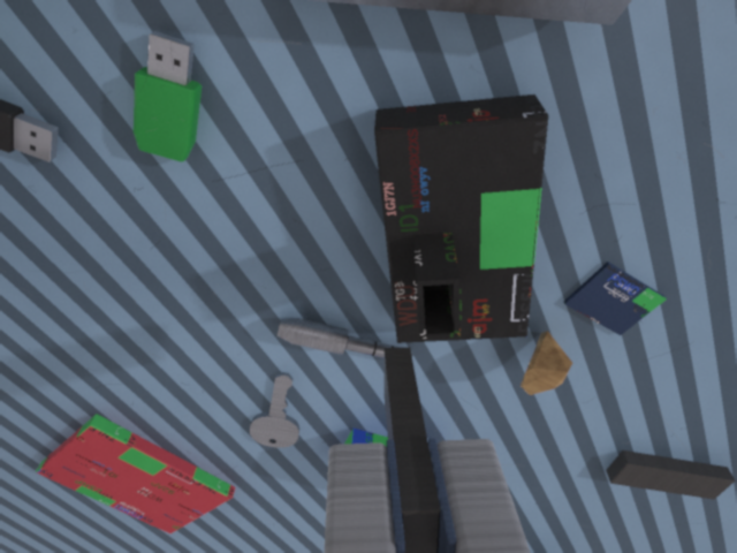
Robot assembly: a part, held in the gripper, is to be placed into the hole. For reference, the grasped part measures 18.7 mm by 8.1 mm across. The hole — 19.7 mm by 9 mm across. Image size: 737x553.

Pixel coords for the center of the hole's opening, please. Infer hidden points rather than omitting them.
(439, 310)
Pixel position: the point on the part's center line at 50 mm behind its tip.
(414, 502)
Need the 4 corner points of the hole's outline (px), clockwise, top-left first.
(422, 285), (453, 284), (454, 333), (425, 334)
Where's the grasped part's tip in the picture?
(396, 371)
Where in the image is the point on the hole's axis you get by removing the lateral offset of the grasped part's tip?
(441, 329)
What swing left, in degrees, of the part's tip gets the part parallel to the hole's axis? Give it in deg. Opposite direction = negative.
-5.2
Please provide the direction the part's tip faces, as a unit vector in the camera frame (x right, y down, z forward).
[-0.03, -0.43, 0.90]
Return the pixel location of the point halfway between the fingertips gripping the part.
(410, 464)
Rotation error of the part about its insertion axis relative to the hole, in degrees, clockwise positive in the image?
+5.2
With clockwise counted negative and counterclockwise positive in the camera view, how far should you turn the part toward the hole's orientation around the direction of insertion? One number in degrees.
+5.2°
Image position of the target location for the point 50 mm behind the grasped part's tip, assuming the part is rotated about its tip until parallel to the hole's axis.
(396, 528)
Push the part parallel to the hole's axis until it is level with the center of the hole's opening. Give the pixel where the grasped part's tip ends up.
(396, 351)
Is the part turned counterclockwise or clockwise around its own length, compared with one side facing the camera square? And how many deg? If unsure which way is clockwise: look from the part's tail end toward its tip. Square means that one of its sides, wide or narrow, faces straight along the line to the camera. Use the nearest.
clockwise, 6.6°
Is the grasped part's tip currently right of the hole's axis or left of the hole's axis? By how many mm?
left, 13.9 mm
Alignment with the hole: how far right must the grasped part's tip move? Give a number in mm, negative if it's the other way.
13.9
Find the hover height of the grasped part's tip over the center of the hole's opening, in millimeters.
8.7 mm
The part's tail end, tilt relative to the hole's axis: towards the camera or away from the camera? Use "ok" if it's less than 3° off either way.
towards
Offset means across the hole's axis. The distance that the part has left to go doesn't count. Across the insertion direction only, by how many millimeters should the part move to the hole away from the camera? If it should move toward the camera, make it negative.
-17.2 mm
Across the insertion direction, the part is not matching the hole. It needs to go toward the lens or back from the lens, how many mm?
Toward the lens, 17.2 mm.
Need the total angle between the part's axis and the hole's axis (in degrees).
12.2°
